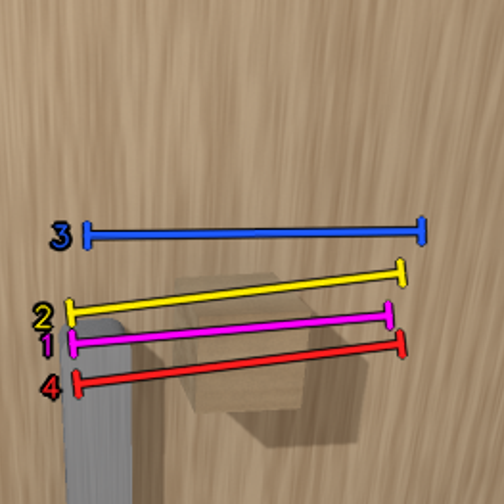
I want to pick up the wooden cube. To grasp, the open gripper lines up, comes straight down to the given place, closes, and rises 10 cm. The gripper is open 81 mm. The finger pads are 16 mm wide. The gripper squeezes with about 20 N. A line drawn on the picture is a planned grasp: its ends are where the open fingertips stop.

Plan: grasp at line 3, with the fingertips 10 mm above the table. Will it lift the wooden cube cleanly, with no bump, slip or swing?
No.
